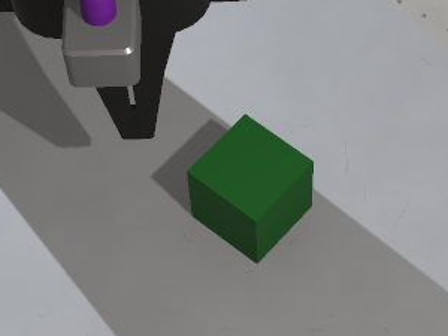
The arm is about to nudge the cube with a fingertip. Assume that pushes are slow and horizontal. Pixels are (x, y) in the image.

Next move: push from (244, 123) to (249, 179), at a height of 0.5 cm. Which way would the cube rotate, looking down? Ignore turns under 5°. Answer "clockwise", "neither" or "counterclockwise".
neither

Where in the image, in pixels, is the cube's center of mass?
(251, 189)

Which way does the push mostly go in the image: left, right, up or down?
down
